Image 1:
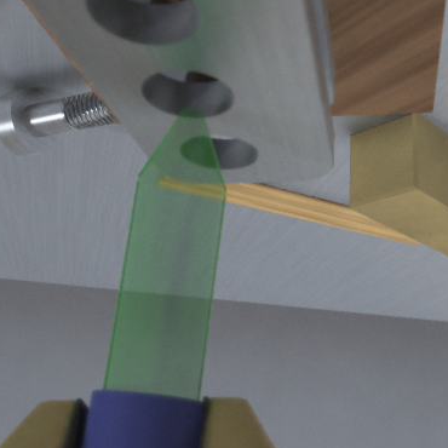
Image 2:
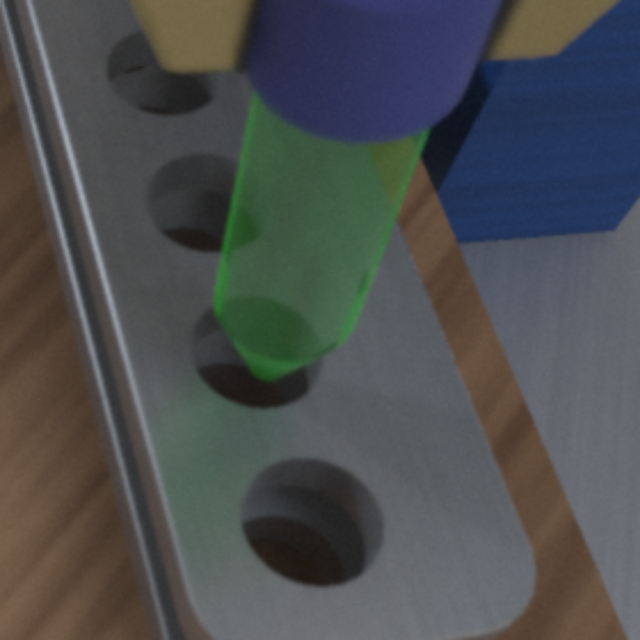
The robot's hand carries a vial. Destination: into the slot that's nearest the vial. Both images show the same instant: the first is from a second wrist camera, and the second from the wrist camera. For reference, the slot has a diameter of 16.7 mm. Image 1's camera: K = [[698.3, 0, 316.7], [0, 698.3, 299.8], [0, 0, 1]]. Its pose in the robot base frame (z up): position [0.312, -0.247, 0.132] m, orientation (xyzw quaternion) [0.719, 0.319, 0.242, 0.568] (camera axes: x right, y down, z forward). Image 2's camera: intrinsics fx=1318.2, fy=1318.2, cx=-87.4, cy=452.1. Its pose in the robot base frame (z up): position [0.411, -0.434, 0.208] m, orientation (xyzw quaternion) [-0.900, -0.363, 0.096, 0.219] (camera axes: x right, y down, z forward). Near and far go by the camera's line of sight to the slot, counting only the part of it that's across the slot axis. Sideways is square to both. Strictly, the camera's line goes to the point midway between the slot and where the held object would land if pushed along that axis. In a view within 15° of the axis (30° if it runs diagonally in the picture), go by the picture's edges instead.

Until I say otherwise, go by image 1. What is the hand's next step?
Swing the vial's tail end 4° to the right, pivoting on its tip. Move the vial 1.0 mm to the left and 3.2 mm toward the viewer. Then push it straight in.
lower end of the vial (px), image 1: (193, 113)
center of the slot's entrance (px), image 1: (188, 95)
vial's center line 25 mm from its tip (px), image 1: (174, 241)
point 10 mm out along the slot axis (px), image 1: (185, 146)
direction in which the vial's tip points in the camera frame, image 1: [0.09, -0.97, 0.23]
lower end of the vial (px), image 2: (267, 366)
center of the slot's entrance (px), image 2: (256, 351)
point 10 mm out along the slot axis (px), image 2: (274, 306)
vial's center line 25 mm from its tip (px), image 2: (301, 245)
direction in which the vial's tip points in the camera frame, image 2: [0.09, 0.46, 0.89]
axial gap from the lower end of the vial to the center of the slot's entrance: 1.8 mm
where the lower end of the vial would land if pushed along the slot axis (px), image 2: (264, 373)
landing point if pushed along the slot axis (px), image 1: (193, 104)
